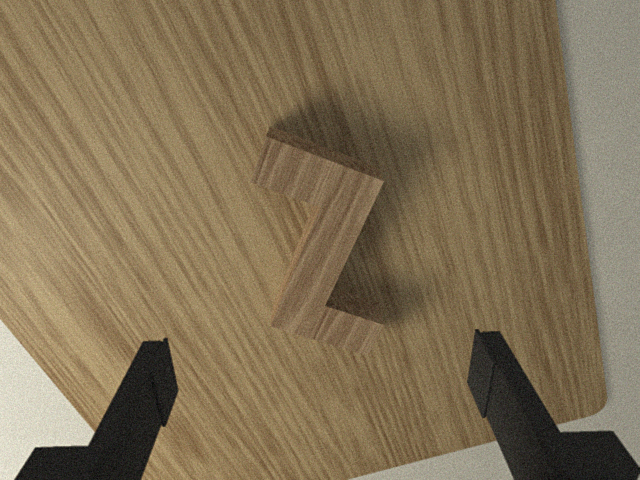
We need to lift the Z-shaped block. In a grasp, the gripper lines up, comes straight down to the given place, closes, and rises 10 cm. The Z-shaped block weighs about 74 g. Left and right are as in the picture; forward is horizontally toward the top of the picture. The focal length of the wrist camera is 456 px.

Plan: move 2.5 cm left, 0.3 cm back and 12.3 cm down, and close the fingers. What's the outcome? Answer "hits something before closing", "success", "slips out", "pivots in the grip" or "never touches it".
hits something before closing
